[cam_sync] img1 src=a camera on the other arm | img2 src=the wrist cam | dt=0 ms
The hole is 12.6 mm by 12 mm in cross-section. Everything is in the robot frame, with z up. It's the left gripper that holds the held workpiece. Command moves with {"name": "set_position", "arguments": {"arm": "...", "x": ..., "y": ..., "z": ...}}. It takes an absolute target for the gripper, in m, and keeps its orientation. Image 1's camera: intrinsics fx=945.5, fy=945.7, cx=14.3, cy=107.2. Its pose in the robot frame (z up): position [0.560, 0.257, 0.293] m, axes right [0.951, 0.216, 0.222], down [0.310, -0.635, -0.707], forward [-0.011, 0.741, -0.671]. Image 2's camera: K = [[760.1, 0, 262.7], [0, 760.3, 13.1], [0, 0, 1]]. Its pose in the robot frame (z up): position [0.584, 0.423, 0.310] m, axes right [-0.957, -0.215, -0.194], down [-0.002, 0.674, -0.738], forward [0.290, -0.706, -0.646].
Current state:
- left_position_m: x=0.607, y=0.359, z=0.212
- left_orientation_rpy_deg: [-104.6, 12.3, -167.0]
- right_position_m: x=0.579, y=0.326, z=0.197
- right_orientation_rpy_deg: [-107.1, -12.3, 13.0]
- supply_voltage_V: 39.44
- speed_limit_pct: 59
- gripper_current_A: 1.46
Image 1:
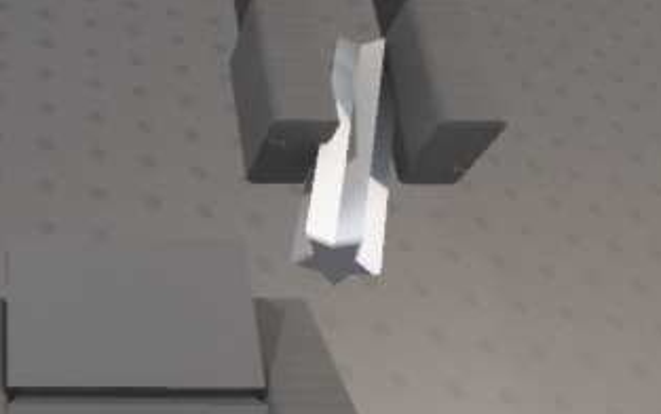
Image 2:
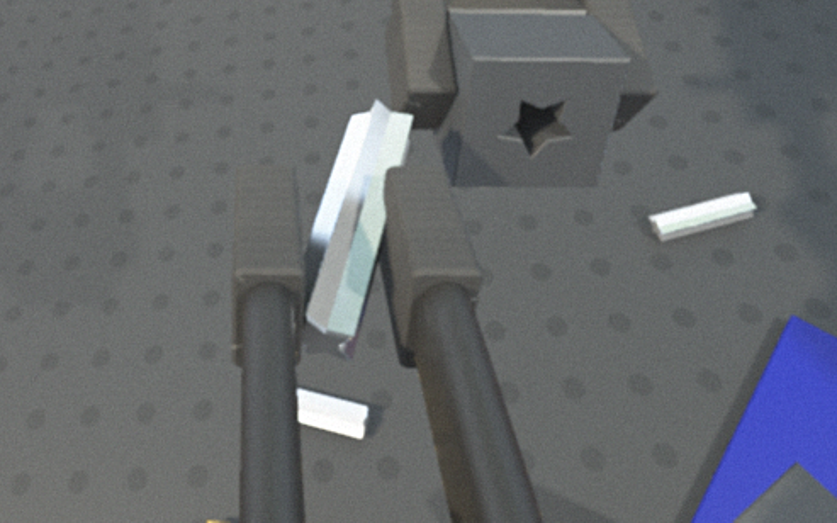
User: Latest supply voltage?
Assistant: 39.44 V
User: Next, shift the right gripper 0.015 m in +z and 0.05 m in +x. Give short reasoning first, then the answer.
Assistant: Now at x=0.579, y=0.326, z=0.197
Move by x=0.050, y=0.000, z=0.015
x: 0.579 + 0.050 = 0.629
y: 0.326 + 0.000 = 0.326
z: 0.197 + 0.015 = 0.212
=> {"name": "set_position", "arguments": {"arm": "right", "x": 0.629, "y": 0.326, "z": 0.212}}
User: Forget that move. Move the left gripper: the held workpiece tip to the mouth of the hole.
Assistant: {"name": "set_position", "arguments": {"arm": "left", "x": 0.582, "y": 0.352, "z": 0.204}}
